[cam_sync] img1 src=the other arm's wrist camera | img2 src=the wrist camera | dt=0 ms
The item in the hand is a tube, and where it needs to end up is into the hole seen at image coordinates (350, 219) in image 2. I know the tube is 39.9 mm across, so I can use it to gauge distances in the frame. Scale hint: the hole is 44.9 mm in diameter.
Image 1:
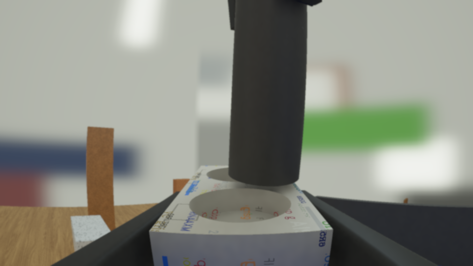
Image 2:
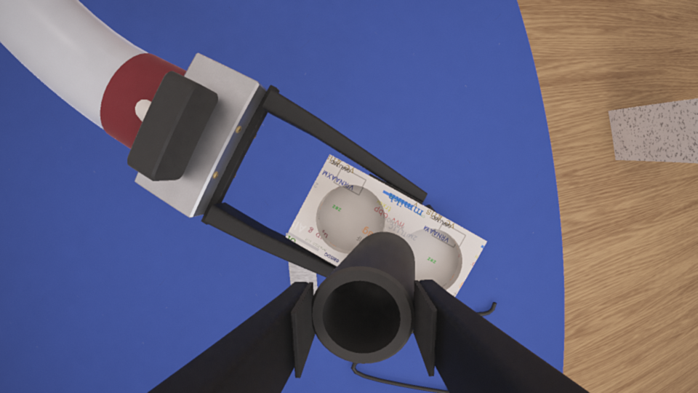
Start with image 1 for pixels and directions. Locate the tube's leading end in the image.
(263,174)

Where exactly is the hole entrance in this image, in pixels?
(240,202)

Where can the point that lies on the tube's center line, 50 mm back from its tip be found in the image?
(269,84)

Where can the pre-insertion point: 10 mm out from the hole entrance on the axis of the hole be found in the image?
(239,180)

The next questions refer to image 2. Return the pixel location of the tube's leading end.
(383,262)

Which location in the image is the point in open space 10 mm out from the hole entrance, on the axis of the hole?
(348,220)

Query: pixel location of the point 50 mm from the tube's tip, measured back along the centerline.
(375,283)

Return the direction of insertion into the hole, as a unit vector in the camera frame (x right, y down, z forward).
[0.09, -0.02, 1.00]

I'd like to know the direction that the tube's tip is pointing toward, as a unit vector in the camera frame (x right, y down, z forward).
[0.17, -0.03, 0.98]

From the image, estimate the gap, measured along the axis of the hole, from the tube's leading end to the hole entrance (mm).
5 mm

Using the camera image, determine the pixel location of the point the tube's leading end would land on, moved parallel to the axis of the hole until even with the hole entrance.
(383,261)

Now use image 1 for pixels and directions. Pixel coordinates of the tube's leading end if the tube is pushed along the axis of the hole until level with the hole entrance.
(263,183)

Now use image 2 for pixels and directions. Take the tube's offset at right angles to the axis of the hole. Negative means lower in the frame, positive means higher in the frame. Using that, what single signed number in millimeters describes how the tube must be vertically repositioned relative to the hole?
+27 mm

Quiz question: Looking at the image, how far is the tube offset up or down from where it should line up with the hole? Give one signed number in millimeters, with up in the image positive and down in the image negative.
-27 mm

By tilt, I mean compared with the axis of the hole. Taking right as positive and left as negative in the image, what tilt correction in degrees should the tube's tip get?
-5°

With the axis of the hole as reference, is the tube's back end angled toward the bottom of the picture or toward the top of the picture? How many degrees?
Down, 1°

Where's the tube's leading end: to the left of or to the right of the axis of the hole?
Right

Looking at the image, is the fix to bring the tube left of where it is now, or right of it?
The fix is to bring it left.

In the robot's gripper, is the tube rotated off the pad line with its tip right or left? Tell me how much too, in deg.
Right, 8°

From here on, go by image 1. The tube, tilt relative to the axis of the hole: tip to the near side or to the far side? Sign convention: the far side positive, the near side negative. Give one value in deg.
4
